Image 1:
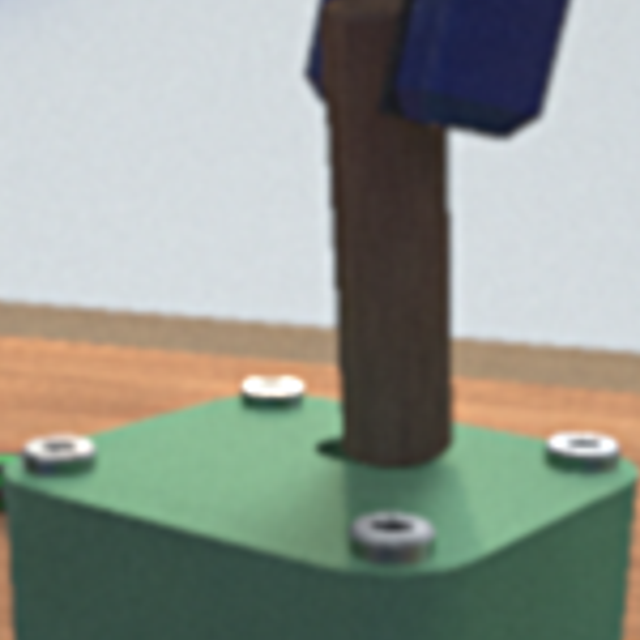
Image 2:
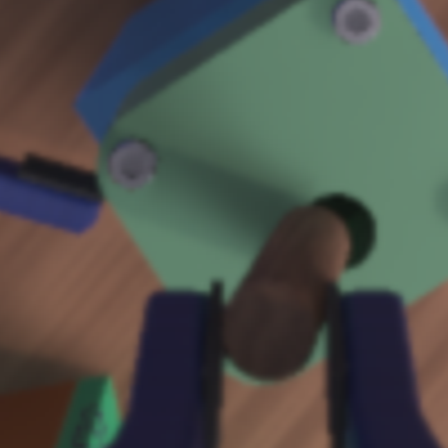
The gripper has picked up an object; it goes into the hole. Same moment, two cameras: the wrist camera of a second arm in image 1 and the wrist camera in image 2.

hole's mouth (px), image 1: (372, 449)
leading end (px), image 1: (397, 446)
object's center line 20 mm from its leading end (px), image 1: (390, 219)
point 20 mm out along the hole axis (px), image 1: (380, 217)
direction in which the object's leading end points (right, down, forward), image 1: [0.07, 0.87, 0.49]
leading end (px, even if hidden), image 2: (311, 242)
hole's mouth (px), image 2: (336, 232)
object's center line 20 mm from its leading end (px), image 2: (290, 285)
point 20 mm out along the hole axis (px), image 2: (346, 298)
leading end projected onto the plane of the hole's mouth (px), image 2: (310, 240)
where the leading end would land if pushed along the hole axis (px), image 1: (397, 458)

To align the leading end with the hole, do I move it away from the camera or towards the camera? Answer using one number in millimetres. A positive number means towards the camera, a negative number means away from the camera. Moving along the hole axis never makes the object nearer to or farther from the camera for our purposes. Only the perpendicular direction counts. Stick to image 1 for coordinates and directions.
-2.6

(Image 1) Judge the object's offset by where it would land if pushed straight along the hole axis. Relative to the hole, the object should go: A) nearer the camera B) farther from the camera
B

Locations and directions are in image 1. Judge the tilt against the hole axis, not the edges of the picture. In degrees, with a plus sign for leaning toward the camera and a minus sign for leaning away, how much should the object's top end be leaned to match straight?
-11°

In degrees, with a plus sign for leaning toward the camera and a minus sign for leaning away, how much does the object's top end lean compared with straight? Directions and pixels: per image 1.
+11°
